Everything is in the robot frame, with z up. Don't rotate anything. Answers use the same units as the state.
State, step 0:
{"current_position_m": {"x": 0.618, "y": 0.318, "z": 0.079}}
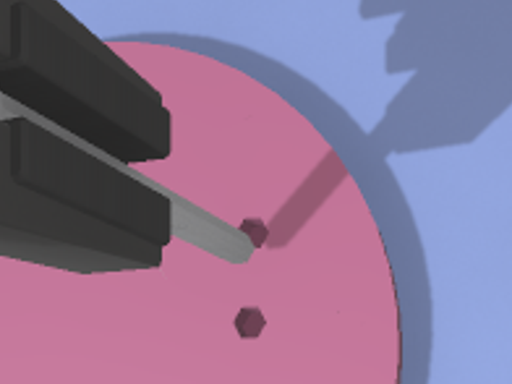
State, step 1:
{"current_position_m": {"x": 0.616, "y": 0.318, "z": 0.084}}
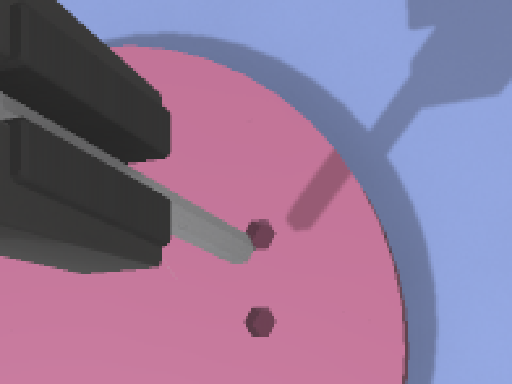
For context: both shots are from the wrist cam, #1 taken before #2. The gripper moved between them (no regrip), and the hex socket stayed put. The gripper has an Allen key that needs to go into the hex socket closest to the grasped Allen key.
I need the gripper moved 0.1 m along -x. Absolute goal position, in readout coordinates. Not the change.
{"x": 0.516, "y": 0.318, "z": 0.084}
